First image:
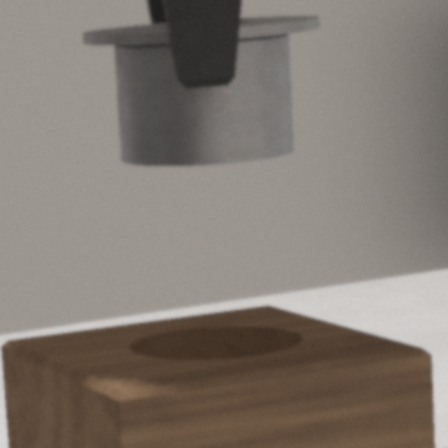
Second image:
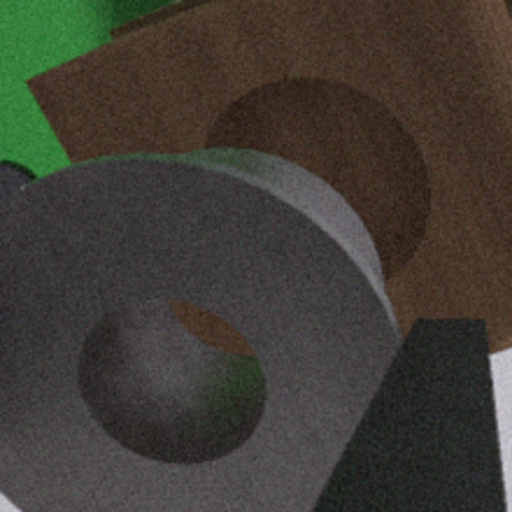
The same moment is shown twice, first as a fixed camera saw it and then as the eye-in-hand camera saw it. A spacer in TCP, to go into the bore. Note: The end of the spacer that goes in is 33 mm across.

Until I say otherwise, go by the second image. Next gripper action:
It's lined up and straight, so push it straight in.
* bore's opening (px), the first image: (215, 342)
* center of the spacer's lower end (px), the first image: (206, 155)
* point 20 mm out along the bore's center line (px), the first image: (209, 240)
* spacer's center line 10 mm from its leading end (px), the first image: (204, 102)
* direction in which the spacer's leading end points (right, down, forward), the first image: [0.07, 0.98, 0.19]
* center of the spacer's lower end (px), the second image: (241, 286)
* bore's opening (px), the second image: (315, 192)
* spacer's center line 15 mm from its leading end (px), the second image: (202, 341)
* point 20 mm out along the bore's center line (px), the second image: (279, 239)
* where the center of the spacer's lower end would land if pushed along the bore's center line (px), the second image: (314, 190)
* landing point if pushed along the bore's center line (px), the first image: (217, 342)
